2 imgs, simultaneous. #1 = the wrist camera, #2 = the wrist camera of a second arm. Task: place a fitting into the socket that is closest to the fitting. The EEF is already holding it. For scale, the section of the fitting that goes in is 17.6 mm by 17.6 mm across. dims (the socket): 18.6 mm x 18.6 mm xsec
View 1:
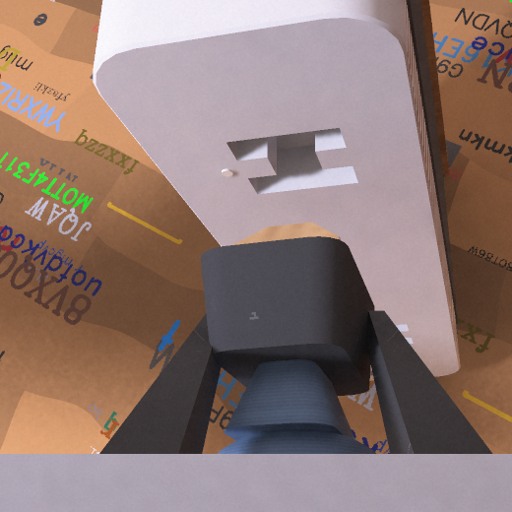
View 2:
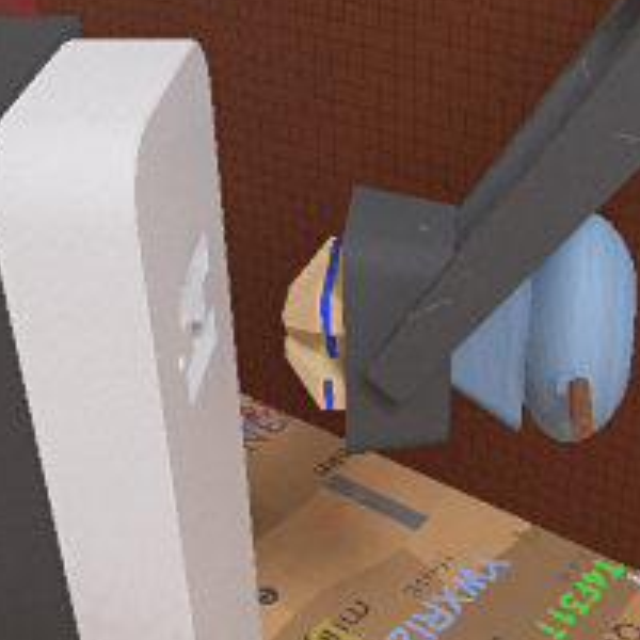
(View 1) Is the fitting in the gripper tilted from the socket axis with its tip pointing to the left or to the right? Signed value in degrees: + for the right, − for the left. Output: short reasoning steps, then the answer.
Tip at [294, 233]
30 mm back along its center line: [296, 421]
If it were straight, that would be at [294, 421]
The difference has a component of 2.1 px to the right
At about 6.9 px/mm, that's 2.1 / 6.9 = 0.3 mm
Its back end leans asin(0.3 / 30) = 1° that way, so its tip points to the left
So: -1
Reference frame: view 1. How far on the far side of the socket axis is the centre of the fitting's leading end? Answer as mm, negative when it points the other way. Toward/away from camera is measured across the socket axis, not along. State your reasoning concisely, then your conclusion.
View 1: tip at [294, 233], socket at [295, 163]
View 2: tip at [288, 321], socket at [198, 318]
Let g be the gap along the axis, d the offset away from view 1's camera, and s the offset to the right in view 1
s ≈ -0.2 mm
In view 1 it looks 11.4 mm out along the axis: 0.87 g + 0.5 d = 11.4
In view 2 it looks 0.1 mm across the axis (down is positive): 0.95 d - 0.31 s = 0.1
Solving: g = 13.1 mm, d = 0.0 mm
So: 0.0
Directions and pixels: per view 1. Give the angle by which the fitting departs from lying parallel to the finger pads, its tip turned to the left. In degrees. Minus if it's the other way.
1
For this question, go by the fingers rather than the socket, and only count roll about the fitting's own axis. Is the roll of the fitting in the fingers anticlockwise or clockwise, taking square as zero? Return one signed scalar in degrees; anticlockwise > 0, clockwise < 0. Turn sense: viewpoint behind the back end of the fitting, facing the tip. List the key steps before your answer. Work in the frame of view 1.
Across its tip, its midline runs from [272, 236] to [316, 231]
Square in the fingers, that would run from [272, 233] to [316, 233]
So it's rolled about 13° anticlockwise
So: 13
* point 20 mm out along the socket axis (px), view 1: [295, 273]
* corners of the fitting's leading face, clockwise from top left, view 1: [267, 227], [311, 222], [320, 240], [278, 244]
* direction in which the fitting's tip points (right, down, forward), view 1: [-0.01, -0.90, 0.44]
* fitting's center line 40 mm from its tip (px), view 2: [576, 329]
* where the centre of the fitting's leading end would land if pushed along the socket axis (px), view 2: [198, 318]
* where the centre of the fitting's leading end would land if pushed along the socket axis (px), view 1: [294, 163]
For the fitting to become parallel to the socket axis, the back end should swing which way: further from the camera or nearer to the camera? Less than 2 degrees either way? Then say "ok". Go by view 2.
ok
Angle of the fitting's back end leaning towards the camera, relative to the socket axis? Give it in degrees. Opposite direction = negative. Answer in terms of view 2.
-1
